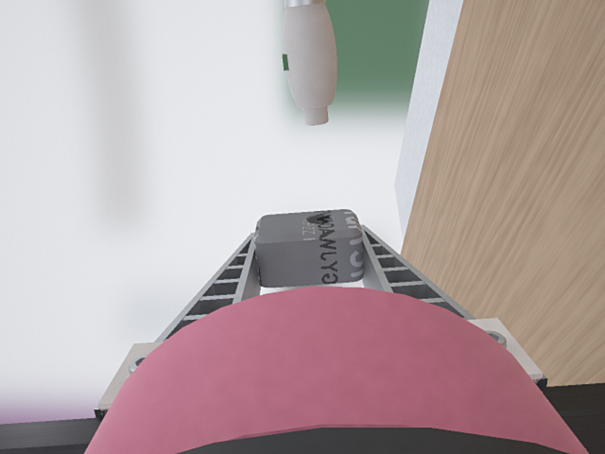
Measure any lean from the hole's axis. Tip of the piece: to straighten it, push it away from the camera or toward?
Toward

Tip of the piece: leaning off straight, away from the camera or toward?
Away

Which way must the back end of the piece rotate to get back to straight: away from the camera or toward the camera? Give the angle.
Away from the camera, 3.3°

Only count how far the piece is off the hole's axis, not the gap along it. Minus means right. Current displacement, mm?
-0.7 mm

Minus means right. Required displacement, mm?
0.7 mm

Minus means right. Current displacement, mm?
-0.7 mm

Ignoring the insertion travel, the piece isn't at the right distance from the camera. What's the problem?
It's too far from the camera.

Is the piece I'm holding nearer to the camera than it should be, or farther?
It's farther than it should be.

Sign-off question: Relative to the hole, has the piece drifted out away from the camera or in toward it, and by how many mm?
Out away from the camera, 1.3 mm

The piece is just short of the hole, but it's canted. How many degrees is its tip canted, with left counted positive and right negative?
-2.3°
